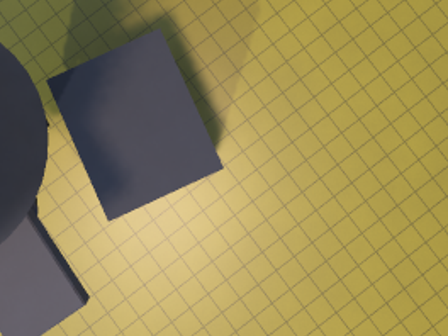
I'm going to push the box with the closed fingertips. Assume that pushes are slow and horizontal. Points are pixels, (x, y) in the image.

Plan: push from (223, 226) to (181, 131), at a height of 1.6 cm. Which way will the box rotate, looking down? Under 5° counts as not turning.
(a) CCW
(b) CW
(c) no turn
a
